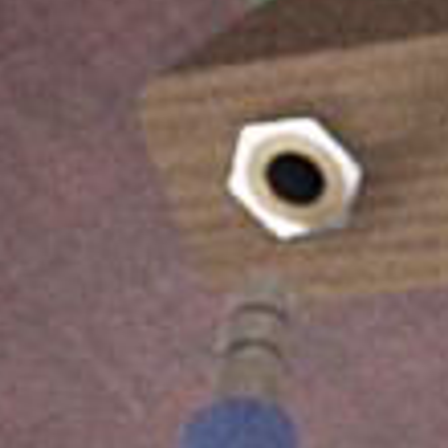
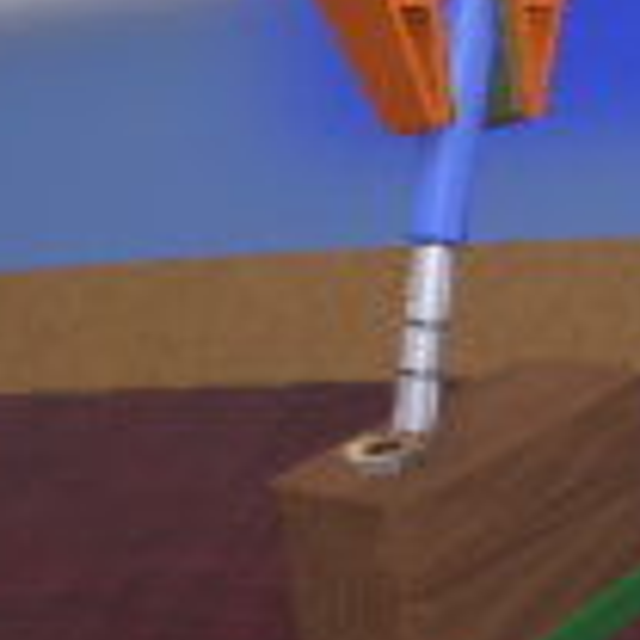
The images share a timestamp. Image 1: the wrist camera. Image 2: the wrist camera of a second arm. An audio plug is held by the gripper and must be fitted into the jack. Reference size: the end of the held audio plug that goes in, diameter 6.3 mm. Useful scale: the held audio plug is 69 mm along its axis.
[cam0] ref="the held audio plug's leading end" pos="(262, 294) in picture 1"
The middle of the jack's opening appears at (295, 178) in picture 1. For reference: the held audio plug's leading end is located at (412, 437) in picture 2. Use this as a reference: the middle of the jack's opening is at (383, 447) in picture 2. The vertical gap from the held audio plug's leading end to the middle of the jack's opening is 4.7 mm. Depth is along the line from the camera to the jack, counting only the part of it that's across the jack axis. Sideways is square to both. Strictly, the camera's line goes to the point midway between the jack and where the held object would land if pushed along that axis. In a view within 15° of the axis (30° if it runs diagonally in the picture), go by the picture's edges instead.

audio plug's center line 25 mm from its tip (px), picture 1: (244, 415)
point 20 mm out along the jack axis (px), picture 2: (368, 326)

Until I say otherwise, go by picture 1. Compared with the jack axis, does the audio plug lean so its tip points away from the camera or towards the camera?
away

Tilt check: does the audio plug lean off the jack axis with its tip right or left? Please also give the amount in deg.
left, 12°

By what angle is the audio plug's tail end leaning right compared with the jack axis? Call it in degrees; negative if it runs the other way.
12
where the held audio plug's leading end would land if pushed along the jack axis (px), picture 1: (280, 272)
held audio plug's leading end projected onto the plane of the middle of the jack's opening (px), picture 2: (416, 465)

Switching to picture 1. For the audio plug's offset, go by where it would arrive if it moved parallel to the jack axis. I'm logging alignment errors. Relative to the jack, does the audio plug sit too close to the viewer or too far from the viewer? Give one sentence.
It sits too far from the viewer.

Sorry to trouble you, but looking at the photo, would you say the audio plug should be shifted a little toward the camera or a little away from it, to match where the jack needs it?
toward
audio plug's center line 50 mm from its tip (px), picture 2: (453, 114)
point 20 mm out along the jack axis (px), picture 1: (208, 271)

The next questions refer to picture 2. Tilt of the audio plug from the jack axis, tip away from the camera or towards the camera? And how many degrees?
towards, 16°

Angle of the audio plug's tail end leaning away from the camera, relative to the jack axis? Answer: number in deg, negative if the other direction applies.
16

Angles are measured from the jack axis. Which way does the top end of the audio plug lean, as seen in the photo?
Right

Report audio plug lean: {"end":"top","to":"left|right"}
{"end":"top","to":"right"}
